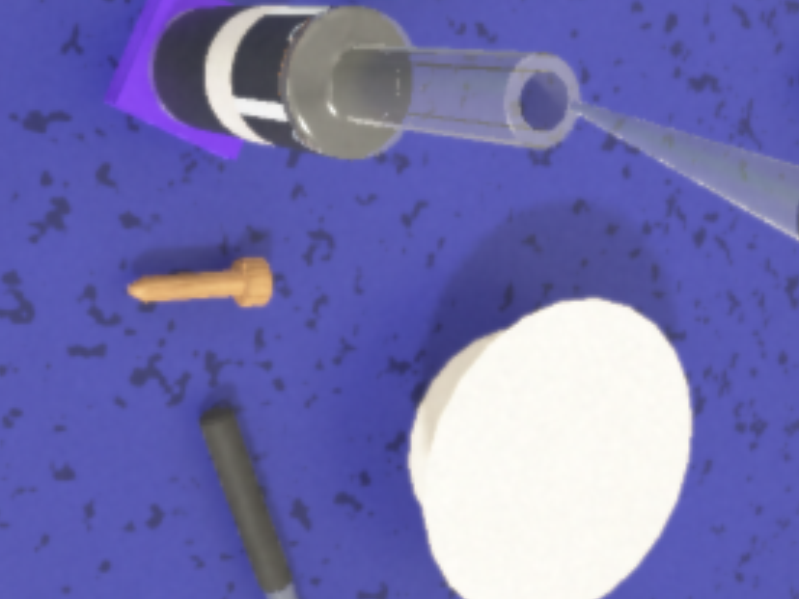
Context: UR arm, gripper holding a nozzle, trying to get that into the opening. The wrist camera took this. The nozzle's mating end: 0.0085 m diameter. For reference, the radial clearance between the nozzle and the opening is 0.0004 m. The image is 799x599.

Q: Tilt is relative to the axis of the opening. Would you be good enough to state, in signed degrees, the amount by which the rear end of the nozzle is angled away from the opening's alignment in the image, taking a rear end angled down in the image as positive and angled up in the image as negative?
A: +10°

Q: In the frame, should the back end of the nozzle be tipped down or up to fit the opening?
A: up

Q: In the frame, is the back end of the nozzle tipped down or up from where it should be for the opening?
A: down

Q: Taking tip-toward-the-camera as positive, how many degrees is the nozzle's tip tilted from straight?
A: -5 degrees

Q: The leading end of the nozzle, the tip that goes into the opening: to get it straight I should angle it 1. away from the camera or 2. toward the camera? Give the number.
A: 2

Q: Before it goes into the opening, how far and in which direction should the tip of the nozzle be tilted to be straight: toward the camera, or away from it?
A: 5° toward the camera
